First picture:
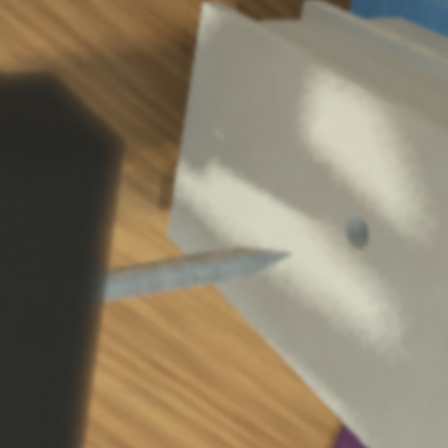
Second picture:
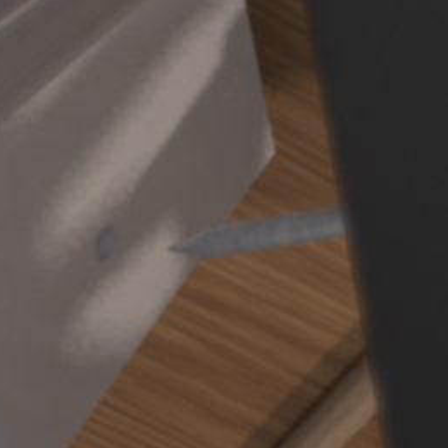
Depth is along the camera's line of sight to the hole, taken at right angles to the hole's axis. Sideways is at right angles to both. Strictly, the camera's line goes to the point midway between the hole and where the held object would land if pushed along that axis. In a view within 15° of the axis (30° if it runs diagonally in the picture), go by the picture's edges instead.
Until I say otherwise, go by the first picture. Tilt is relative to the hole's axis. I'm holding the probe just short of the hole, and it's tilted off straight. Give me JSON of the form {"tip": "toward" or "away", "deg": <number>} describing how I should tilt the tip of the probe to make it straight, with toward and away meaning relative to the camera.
{"tip": "away", "deg": 4.8}

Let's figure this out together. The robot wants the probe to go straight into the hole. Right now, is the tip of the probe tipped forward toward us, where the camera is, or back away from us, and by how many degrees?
Forward toward us, 4.8 degrees.

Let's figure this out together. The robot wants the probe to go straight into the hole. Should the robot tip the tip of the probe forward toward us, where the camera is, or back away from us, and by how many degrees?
Back away from us, 4.8 degrees.

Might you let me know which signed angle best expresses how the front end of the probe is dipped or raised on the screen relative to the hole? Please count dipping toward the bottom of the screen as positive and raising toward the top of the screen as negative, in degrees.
-8.5°

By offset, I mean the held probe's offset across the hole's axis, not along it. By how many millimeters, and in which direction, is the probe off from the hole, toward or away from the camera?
2 mm toward the camera

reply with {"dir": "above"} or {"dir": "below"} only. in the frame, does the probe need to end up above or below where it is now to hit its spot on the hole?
{"dir": "above"}

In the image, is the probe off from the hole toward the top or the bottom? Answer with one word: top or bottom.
bottom

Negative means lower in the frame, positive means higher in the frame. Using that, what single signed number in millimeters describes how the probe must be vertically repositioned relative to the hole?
+2 mm
